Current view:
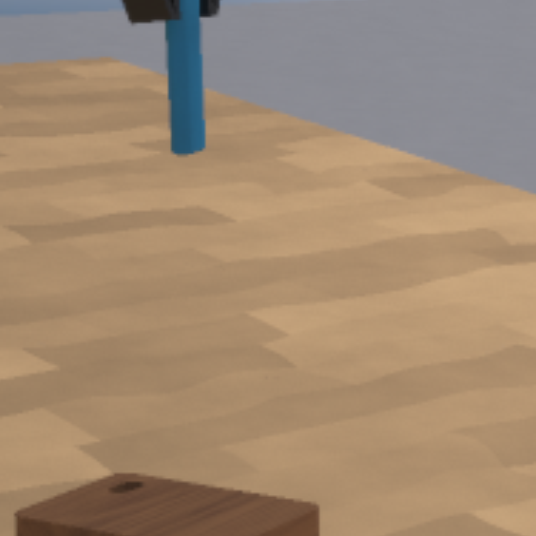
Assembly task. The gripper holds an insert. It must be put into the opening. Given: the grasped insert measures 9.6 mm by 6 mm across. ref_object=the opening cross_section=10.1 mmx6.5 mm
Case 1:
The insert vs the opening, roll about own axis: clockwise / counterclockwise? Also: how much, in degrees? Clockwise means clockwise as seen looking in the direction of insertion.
Can't tell exactly from this view: probably between 28° clockwise and 6° counterclockwise. I'd look again from closer, or from another side.

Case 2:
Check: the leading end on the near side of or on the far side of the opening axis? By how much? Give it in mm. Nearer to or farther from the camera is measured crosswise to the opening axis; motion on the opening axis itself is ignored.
Hard to tell from this view: somewhere between 1.0 mm to the far side and 12.0 mm to the far side. A closer look or another angle would help.
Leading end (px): [188, 150]
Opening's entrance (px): [126, 487]
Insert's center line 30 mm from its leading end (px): [183, 31]
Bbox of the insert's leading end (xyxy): [173, 146, 203, 155]
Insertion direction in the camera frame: [0.01, 0.98, 0.19]
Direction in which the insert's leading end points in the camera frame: [-0.01, 0.96, 0.28]
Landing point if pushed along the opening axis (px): [204, 477]
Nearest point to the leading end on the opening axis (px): [107, 156]
